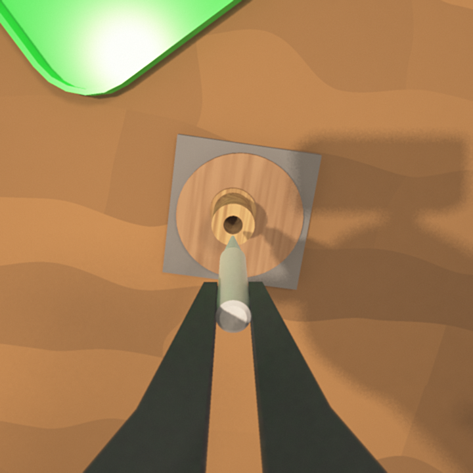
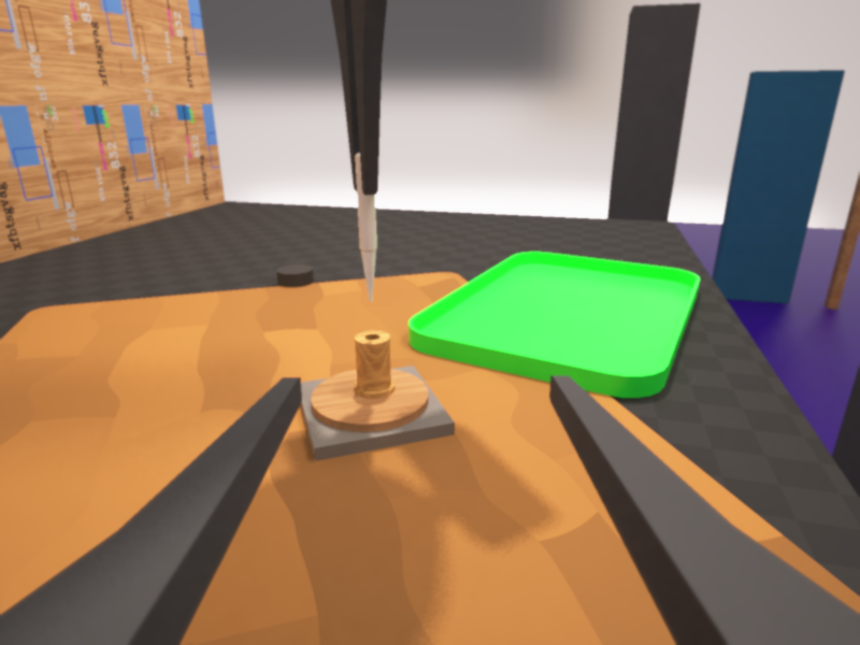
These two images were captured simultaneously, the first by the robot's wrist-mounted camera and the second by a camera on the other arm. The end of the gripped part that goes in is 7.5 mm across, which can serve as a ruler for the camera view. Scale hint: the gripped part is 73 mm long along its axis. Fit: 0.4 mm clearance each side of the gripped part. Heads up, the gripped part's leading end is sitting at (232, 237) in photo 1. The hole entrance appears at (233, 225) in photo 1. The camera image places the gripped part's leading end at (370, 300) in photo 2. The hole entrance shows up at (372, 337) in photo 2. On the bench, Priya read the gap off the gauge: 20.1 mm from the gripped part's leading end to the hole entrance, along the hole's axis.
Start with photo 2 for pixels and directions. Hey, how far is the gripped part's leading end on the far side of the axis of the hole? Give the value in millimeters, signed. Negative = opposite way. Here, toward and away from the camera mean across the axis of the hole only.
0.2
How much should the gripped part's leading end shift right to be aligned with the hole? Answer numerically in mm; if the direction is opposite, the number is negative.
0.1
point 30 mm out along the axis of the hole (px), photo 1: (233, 244)
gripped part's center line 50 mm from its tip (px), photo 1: (233, 283)
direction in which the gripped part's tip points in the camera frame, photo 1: [-0.01, -0.26, 0.96]
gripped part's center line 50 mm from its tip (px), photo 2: (366, 202)
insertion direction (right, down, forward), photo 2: [0.00, 0.93, 0.36]
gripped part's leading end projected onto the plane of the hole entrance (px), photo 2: (372, 336)
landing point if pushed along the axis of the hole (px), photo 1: (232, 225)
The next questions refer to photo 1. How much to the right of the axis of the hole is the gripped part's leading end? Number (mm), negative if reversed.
-0.2
